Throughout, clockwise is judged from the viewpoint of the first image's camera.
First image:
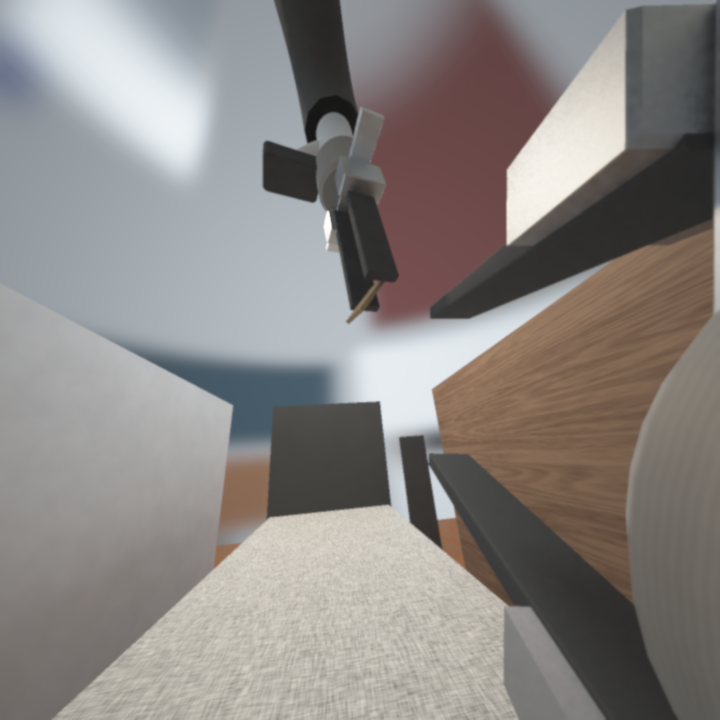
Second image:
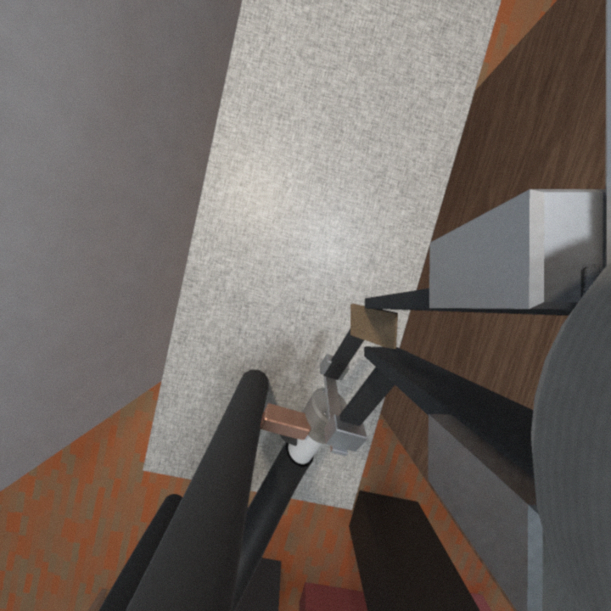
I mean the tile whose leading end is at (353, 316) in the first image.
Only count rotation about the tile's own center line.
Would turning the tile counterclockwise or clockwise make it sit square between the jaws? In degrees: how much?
13° counterclockwise
